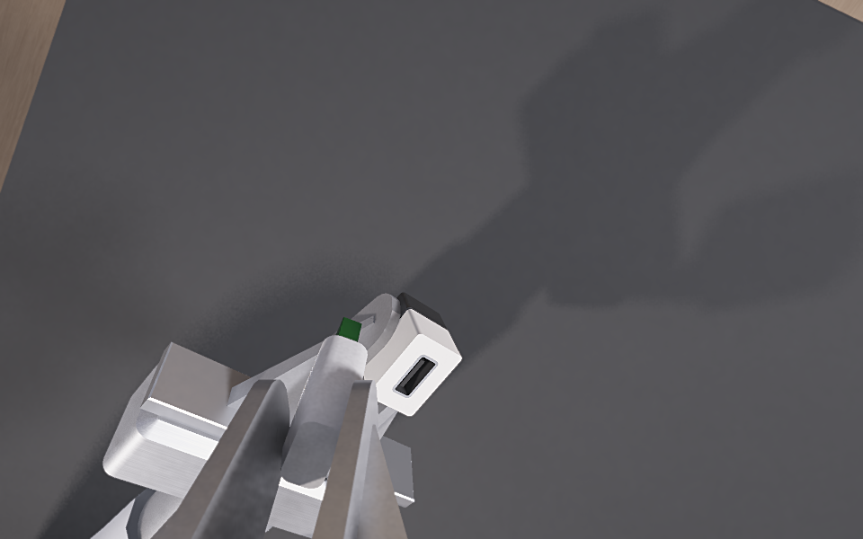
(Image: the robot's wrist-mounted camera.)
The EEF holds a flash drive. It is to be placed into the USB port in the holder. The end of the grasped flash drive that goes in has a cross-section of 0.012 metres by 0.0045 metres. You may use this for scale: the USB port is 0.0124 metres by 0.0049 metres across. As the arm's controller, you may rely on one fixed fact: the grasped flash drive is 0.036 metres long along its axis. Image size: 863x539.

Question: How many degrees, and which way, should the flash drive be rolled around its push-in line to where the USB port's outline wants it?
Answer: 16° clockwise.

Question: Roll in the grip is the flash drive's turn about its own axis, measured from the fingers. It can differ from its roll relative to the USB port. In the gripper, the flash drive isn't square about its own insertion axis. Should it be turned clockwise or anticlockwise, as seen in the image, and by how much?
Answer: anticlockwise, 24°

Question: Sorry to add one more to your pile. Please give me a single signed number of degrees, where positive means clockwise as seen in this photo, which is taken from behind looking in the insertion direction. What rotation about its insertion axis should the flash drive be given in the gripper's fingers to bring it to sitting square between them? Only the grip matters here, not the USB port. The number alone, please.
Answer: -24

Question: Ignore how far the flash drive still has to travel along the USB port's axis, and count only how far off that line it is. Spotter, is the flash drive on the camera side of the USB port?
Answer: Yes

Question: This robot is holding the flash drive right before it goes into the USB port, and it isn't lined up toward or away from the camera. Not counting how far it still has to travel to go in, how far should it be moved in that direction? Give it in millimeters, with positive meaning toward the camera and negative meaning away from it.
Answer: -24.9 mm

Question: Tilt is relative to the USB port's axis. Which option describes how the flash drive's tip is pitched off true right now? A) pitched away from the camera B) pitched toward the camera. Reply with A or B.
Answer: A

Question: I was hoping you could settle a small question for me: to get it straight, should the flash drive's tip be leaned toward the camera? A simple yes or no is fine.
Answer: Yes

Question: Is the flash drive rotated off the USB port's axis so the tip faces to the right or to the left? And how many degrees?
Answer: Right, 14 deg

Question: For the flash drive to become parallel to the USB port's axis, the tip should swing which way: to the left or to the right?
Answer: Left
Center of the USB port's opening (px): [415, 376]
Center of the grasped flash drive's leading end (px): [344, 340]
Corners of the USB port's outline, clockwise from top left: [422, 356], [436, 363], [408, 396], [394, 389]
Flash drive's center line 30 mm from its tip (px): [317, 432]
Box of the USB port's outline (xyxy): [394, 356, 436, 396]
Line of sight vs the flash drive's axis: 34 deg
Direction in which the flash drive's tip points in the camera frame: [0.01, -0.43, 0.90]
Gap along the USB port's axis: 10.7 mm
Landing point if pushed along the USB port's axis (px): [339, 316]
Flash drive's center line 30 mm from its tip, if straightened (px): [361, 432]
